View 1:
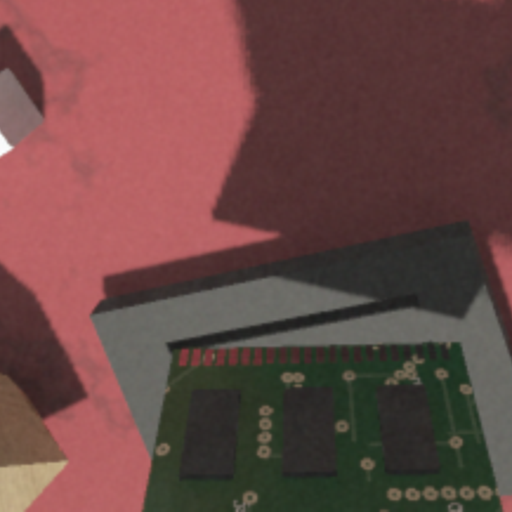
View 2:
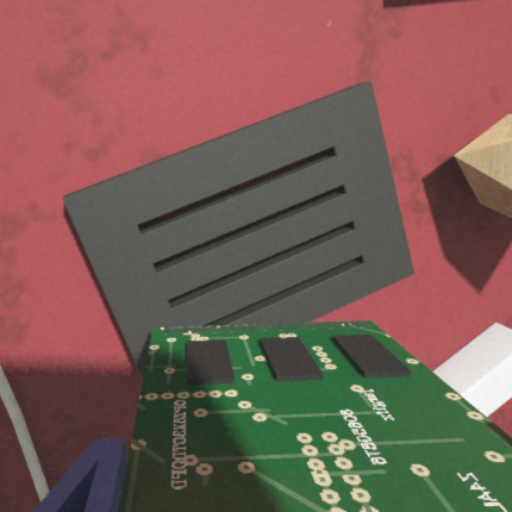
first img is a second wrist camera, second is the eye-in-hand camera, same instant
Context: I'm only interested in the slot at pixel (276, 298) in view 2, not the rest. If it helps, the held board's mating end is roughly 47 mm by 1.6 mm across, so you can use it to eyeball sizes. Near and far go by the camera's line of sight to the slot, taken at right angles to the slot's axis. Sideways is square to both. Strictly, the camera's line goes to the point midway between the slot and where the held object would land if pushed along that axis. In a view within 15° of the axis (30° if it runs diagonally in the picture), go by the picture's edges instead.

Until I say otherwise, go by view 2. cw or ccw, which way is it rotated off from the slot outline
cw
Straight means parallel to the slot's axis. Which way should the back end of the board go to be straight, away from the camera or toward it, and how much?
Away from the camera, 10.3 degrees.
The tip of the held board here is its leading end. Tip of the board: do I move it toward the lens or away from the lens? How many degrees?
Toward the lens, 10.3°
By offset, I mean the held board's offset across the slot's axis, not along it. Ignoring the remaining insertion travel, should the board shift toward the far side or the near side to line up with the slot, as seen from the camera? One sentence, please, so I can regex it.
It should shift toward the far side.
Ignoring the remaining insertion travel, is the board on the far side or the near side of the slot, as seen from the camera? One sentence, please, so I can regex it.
It is on the near side.
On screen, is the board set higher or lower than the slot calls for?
lower
